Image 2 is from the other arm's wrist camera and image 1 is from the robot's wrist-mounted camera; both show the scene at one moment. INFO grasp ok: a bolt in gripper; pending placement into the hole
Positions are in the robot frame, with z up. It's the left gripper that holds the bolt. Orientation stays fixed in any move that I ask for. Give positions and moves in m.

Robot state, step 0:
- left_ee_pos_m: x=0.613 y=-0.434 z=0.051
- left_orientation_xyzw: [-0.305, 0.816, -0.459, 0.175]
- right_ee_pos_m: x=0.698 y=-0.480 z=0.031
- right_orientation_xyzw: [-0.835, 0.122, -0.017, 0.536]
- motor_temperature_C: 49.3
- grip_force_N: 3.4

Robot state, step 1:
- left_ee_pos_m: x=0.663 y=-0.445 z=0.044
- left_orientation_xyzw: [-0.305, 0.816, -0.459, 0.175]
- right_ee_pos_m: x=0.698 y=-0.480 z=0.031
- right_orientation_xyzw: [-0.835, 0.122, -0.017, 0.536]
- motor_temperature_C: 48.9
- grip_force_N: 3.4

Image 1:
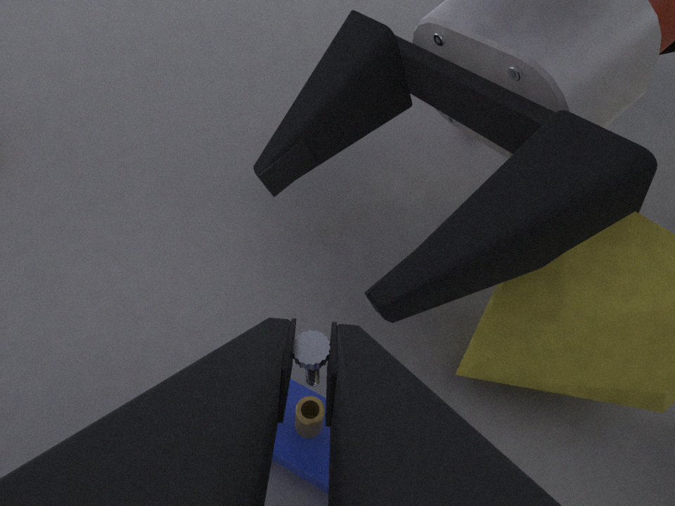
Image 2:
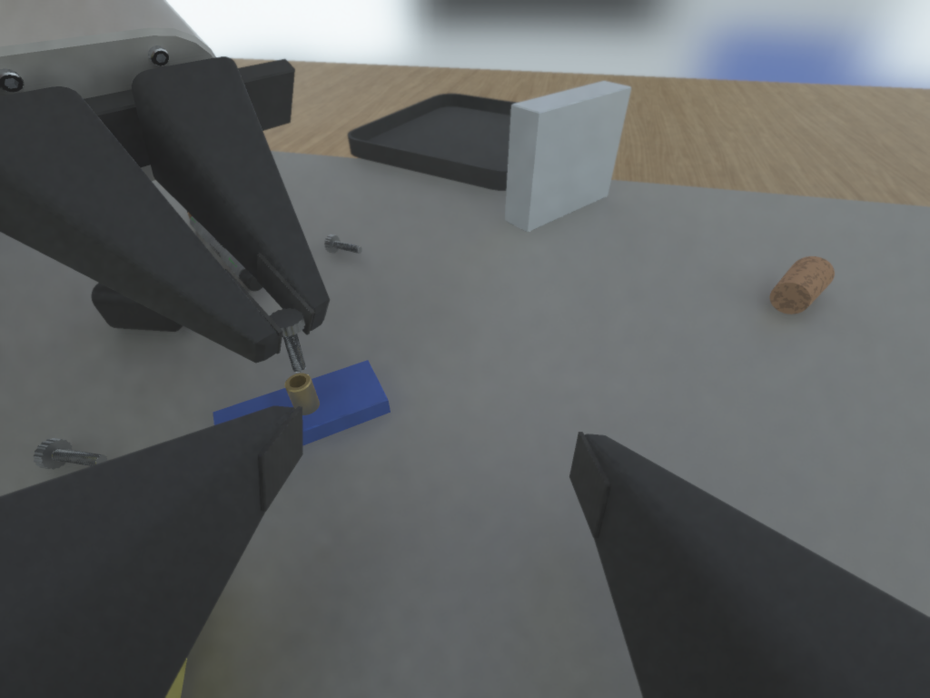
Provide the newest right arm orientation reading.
[-0.835, 0.122, -0.017, 0.536]

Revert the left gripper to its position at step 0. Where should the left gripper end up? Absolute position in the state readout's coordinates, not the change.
x=0.613 y=-0.434 z=0.051

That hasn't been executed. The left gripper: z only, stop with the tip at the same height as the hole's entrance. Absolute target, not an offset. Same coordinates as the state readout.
x=0.663 y=-0.445 z=0.035
